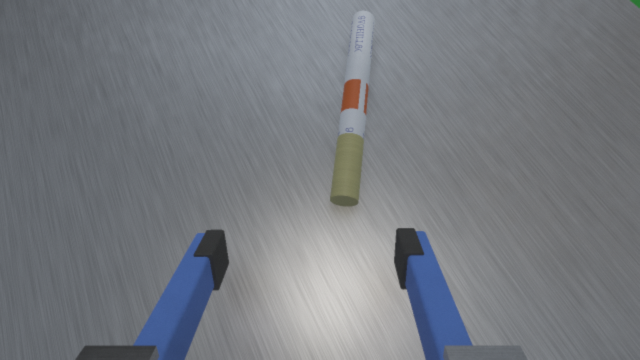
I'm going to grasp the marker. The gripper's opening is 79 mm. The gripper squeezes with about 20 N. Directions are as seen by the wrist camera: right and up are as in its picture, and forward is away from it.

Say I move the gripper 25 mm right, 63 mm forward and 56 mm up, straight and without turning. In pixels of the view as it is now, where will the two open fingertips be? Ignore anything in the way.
(290, 142) and (414, 140)

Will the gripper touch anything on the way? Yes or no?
Yes

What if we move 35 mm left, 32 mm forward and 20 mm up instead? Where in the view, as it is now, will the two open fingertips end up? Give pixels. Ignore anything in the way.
(178, 201) and (320, 200)

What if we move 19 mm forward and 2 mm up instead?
(236, 236) and (387, 235)

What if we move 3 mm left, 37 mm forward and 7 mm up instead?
(238, 222) and (377, 221)

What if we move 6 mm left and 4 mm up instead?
(214, 239) and (382, 237)

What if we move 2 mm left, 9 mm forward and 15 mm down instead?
(227, 273) and (387, 272)
